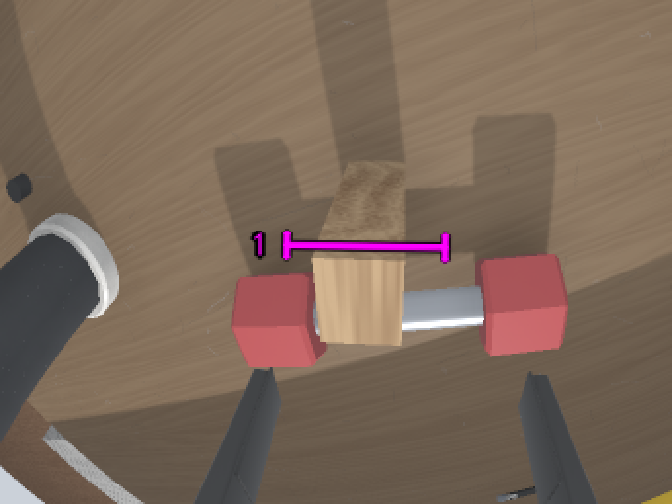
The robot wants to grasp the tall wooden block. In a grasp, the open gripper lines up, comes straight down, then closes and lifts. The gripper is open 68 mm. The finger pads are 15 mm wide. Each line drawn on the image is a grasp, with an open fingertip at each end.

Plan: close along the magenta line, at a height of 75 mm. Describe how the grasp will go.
It's held firmly, and lifts cleanly.
